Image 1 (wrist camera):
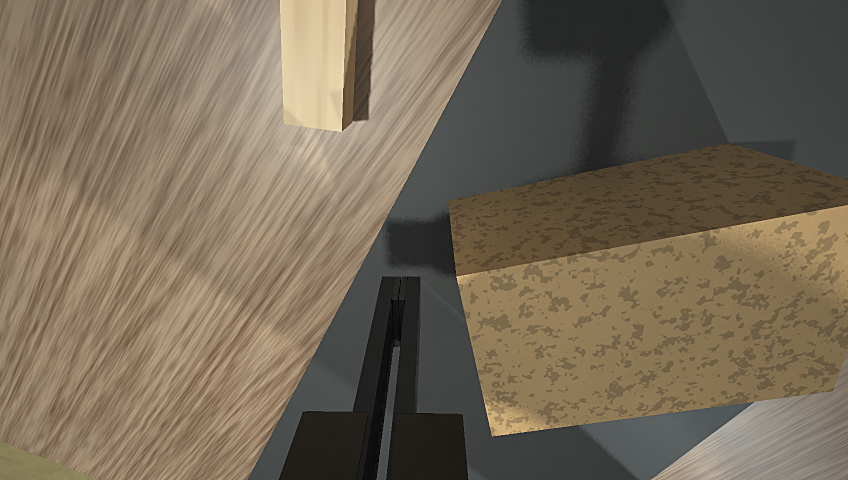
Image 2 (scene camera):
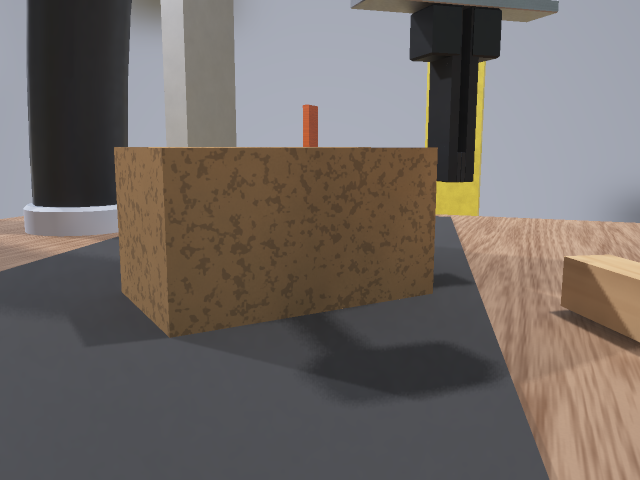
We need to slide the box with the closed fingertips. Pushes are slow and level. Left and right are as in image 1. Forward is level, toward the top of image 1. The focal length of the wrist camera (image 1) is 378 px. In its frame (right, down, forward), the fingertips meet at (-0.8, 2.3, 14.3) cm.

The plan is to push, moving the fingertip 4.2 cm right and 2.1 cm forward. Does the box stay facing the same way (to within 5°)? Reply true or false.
false

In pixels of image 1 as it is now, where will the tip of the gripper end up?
(520, 251)

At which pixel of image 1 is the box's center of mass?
(615, 283)
